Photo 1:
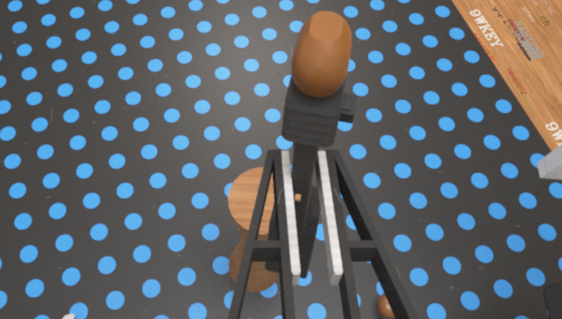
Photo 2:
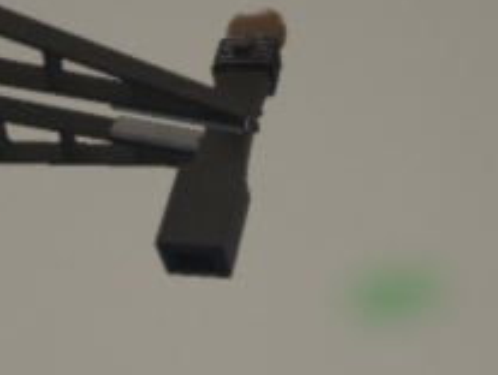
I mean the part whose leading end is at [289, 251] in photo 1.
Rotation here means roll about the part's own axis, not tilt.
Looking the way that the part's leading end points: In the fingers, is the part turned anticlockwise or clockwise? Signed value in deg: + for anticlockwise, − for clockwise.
-14
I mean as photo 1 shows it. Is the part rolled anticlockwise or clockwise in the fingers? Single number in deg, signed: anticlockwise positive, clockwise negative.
-14
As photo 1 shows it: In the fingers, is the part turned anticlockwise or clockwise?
clockwise
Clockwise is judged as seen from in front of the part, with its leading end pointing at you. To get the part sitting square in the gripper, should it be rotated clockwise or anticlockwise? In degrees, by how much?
14° clockwise
